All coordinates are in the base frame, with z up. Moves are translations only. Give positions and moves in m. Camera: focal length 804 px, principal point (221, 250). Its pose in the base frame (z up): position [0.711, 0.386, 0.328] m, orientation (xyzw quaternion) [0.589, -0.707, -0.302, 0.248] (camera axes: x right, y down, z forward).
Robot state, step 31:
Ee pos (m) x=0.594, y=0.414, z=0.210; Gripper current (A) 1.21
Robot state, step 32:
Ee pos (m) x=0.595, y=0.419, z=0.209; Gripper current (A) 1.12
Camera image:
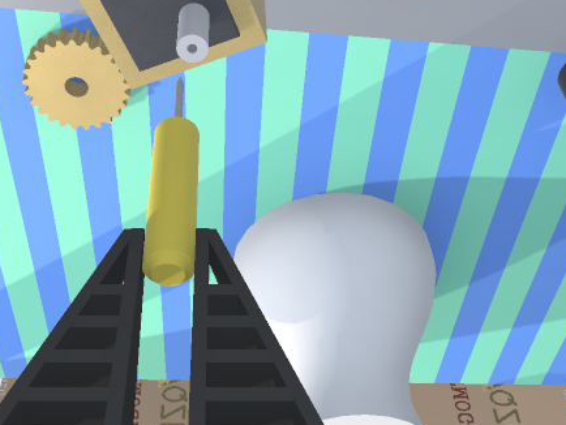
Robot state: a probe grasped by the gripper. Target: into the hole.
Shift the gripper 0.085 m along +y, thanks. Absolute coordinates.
x=0.595, y=0.504, z=0.209
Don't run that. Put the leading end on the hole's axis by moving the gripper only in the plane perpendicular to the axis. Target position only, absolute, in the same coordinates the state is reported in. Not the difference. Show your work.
Now at x=0.595, y=0.419, z=0.209
Move by x=0.001, y=-0.003, z=0.000
x: 0.595 + 0.001 = 0.596
y: 0.419 - 0.003 = 0.416
z: 0.209 + 0.000 = 0.209
Final answer: x=0.596, y=0.416, z=0.209
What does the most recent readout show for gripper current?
1.12 A
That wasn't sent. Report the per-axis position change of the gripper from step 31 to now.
x=0.001, y=0.005, z=-0.001
